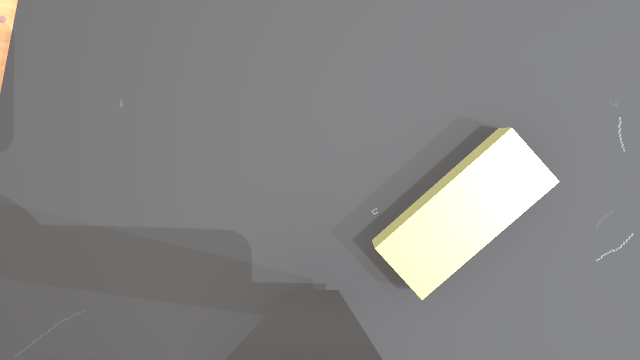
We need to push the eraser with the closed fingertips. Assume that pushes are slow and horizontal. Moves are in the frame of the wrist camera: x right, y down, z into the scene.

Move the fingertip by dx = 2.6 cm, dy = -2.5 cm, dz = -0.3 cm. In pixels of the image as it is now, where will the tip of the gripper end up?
(401, 225)

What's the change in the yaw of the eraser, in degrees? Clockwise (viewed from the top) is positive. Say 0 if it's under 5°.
13
